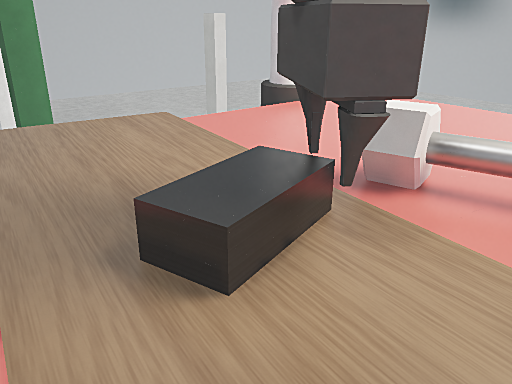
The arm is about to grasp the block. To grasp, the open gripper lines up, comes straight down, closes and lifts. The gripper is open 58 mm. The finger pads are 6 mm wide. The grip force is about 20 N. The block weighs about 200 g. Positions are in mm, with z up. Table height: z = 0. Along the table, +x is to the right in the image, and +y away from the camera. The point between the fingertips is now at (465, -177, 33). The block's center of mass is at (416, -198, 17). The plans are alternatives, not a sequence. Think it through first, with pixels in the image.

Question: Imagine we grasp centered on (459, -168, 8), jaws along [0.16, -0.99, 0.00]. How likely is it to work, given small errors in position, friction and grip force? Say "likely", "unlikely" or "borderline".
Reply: Open fingertips: (303, 183) and (329, 218)
Their height above the table: 8 mm
Way in: clear.
The fingers overlap it by 27 mm from their tips.
They meet a corner or a slope.
That's too steep for friction to hold.
Answer: unlikely

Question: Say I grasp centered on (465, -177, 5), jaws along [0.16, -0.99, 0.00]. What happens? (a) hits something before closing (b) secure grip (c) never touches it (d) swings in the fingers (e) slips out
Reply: Open fingertips: (312, 192) and (340, 230)
Their height above the table: 5 mm
Way in: clear.
The fingers overlap it by 30 mm from their tips.
They meet a corner or a slope.
That's too steep for friction to hold.
Answer: e

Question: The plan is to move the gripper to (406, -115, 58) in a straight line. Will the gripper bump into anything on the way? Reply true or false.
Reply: Path of the gripper's tip: (327, 167) to (235, 105)
Height above the table: 33 mm to 58 mm
Nothing is in the way.
Answer: false
